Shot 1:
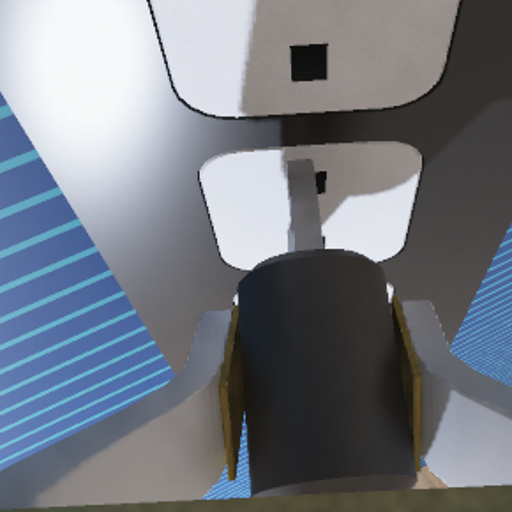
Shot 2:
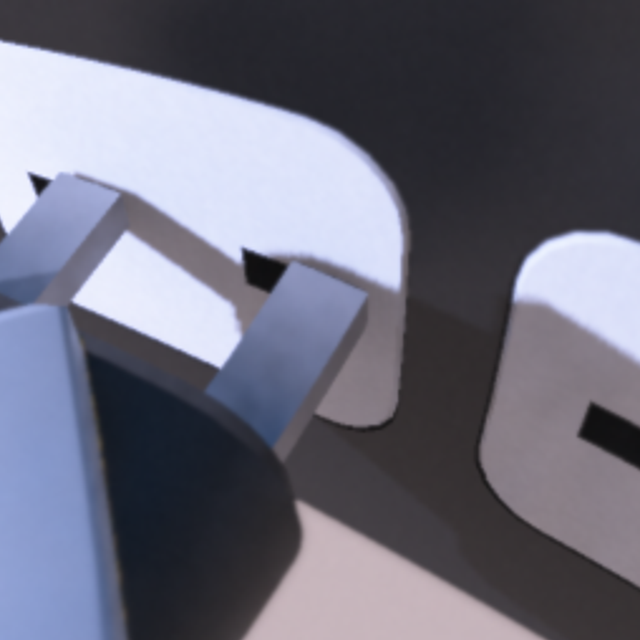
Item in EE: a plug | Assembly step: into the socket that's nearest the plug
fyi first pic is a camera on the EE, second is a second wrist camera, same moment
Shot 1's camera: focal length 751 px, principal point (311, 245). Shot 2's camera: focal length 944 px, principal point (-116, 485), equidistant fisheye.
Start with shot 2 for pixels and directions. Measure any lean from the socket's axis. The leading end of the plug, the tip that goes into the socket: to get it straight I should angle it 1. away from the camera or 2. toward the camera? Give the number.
1

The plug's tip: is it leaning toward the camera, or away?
toward

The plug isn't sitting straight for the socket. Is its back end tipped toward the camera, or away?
Away

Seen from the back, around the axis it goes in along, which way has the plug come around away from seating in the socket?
Clockwise

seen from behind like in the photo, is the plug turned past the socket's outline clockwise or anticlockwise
clockwise

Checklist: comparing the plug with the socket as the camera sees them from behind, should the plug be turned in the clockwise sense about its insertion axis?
No

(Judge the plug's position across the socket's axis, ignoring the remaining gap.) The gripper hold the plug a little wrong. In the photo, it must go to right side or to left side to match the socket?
Left side

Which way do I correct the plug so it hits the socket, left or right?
left

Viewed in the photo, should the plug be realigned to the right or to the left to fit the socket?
Left

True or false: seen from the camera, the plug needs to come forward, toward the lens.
False

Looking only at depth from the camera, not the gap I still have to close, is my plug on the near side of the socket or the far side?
It's on the near side.

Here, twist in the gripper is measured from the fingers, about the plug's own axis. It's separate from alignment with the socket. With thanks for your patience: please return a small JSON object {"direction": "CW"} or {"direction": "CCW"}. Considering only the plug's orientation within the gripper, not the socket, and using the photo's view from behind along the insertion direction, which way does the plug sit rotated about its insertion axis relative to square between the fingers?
{"direction": "CW"}

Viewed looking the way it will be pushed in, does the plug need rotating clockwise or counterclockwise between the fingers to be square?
counterclockwise
